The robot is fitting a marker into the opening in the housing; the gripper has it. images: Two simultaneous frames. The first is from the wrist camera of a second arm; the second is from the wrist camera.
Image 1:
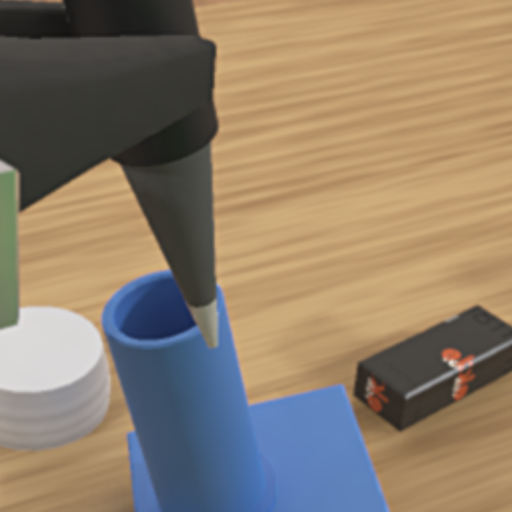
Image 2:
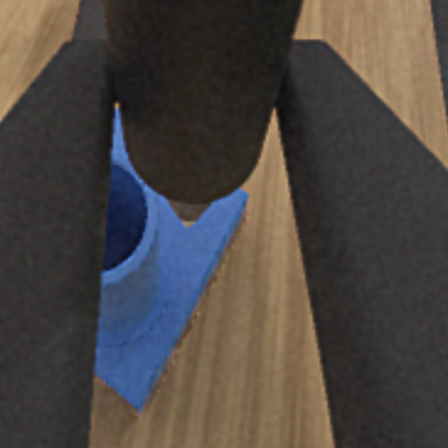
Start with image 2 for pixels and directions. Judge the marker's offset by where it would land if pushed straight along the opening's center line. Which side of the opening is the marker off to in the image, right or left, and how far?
Right, 15.0 mm

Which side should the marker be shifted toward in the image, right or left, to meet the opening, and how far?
Left, 15.0 mm

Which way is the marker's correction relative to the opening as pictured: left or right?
Left

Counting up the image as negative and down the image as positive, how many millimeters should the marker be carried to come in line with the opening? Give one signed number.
-1.3 mm

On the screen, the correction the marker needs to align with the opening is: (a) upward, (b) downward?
(a) upward

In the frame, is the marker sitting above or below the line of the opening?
Below
